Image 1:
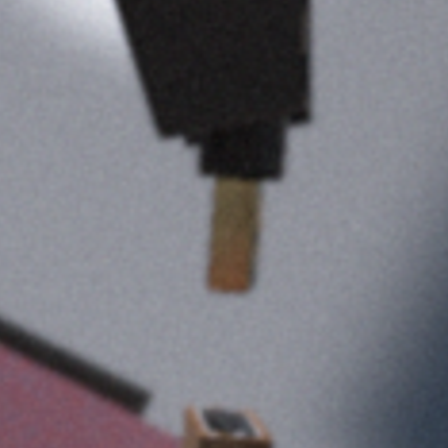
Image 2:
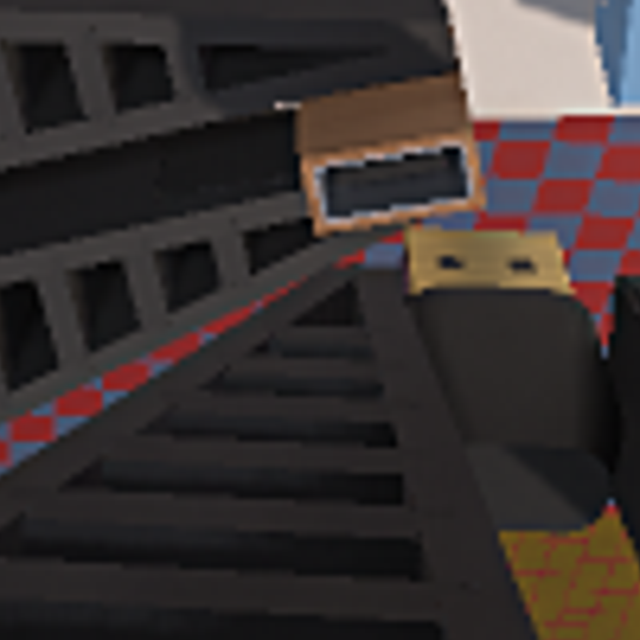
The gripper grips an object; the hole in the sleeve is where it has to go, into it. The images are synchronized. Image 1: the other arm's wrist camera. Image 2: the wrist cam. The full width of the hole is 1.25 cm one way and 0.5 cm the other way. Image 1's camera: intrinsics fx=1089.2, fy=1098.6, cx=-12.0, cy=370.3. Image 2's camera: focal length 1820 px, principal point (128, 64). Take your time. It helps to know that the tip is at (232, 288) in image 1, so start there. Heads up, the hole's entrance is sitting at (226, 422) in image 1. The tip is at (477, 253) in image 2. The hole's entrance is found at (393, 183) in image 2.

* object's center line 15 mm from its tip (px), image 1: (243, 150)
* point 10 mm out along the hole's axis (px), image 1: (235, 329)
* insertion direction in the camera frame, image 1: [-0.05, 0.98, 0.17]
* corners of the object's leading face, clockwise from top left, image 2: (403, 225), (557, 232), (551, 281), (399, 275)
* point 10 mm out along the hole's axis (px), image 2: (399, 240)
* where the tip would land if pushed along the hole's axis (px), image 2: (463, 173)
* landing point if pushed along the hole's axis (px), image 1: (221, 410)
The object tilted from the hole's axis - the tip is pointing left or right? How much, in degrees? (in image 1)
0°
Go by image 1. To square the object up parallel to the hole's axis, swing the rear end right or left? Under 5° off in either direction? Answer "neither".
neither
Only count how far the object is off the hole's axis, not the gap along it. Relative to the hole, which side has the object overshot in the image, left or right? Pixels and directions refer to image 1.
Left
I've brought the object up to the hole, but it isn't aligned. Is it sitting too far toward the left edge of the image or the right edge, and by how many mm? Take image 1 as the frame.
The left edge, 0.7 mm
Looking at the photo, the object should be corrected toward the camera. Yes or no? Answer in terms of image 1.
Yes
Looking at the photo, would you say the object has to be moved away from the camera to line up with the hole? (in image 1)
No
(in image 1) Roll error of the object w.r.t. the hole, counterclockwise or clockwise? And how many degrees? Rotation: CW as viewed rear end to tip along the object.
clockwise, 13°
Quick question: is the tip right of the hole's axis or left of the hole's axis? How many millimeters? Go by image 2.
right, 6.0 mm
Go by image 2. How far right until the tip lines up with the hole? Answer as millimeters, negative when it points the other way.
-6.0
